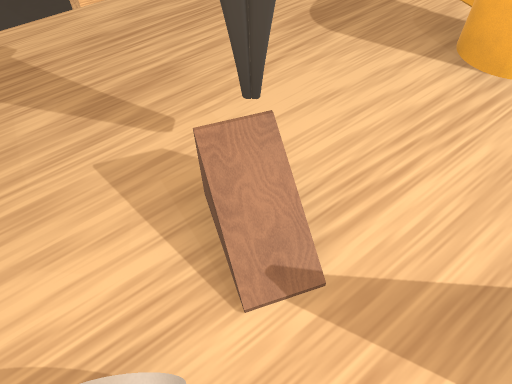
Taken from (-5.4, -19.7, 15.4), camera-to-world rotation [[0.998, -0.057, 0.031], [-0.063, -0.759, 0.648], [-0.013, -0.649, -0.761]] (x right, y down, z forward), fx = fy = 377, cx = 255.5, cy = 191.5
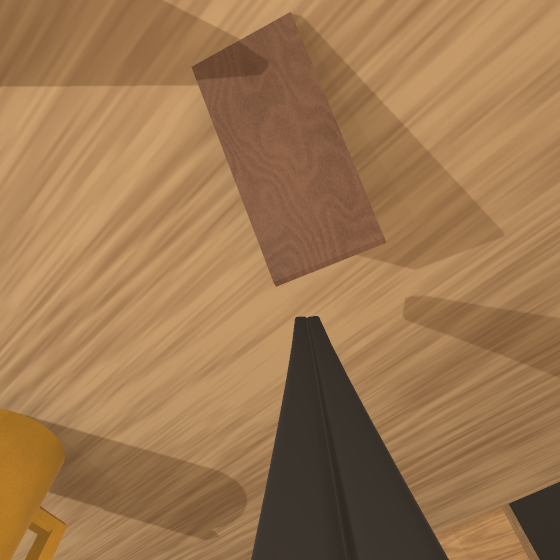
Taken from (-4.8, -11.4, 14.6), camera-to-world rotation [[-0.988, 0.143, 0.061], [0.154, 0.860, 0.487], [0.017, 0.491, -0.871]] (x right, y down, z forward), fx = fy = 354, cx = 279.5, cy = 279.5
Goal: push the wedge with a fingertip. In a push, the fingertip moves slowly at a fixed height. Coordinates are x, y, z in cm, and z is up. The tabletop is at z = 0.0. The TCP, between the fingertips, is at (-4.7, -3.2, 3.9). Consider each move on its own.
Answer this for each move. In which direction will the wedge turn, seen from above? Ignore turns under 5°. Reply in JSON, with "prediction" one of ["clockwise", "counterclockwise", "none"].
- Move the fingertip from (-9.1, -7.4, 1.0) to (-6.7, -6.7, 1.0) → {"prediction": "clockwise"}
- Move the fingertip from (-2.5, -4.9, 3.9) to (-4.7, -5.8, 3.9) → {"prediction": "counterclockwise"}
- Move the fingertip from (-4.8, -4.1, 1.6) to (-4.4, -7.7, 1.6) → {"prediction": "clockwise"}
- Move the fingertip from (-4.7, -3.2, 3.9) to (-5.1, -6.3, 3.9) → {"prediction": "none"}
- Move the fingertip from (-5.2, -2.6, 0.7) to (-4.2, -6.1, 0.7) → {"prediction": "clockwise"}
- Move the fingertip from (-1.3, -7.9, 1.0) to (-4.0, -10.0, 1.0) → {"prediction": "clockwise"}
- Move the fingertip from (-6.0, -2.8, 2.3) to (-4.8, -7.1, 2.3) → {"prediction": "clockwise"}
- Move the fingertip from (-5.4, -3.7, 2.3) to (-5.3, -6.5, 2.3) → {"prediction": "none"}
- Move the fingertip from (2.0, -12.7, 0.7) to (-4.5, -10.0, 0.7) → {"prediction": "clockwise"}
